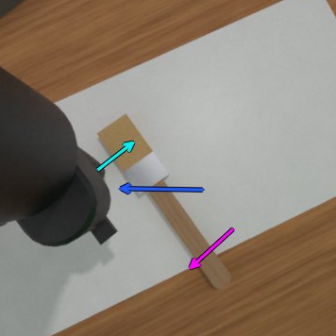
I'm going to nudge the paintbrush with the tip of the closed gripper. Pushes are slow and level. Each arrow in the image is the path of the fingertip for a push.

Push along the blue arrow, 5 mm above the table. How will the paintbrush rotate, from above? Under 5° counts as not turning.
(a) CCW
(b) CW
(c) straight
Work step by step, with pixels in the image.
The push goes from (202, 189) to (121, 188).
In the image, it goes mostly left.
The center of mass is at (159, 190).
The push's line passes through the center of mass.
Pushing left, through the center of mass, slides it with almost no turn.
Answer: c
